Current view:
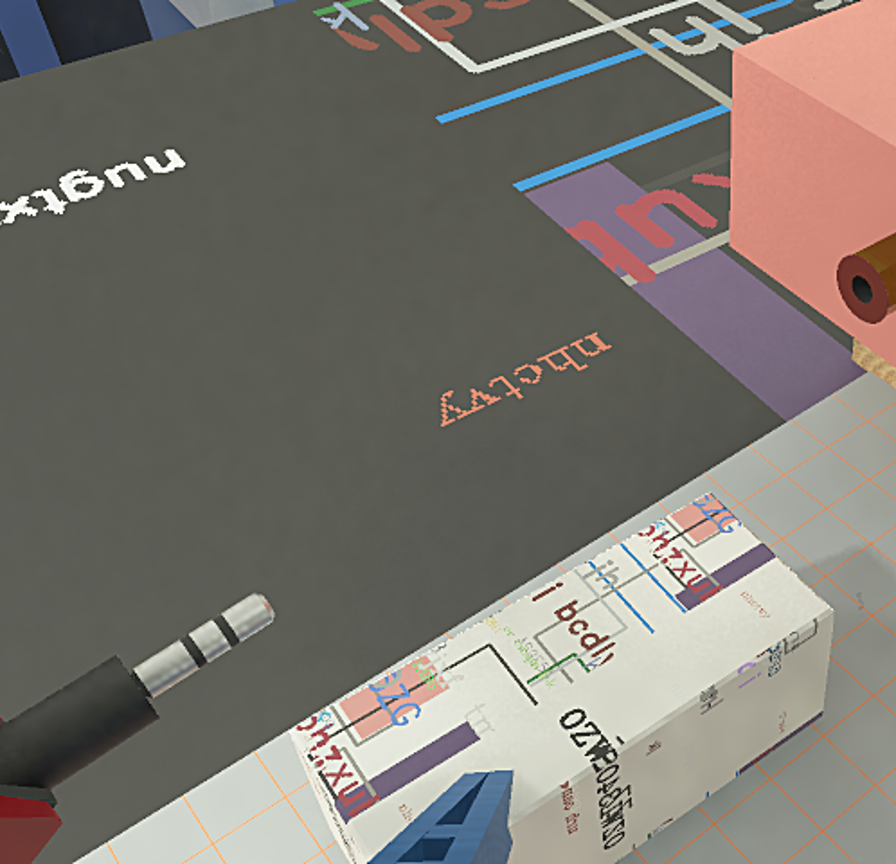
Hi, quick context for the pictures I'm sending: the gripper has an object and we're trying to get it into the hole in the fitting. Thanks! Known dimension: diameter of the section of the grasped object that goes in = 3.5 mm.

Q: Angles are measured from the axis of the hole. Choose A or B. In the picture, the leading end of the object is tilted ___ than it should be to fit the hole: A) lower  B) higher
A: B

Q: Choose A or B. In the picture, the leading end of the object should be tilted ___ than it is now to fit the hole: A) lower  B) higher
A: A

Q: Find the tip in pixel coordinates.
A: [267, 604]

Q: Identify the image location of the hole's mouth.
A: [862, 289]

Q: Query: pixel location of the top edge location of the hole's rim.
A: [855, 276]

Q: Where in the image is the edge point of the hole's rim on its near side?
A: [870, 285]

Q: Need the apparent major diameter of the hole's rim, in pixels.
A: 30 px

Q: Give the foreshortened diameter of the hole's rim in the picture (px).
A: 18 px

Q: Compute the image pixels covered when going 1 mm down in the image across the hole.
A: 7.4

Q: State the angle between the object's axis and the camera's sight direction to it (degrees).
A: 85°

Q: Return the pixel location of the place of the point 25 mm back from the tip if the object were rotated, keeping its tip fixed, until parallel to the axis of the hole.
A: [14, 738]

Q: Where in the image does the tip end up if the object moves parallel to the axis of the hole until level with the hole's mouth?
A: [861, 289]

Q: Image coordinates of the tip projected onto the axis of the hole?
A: [268, 604]
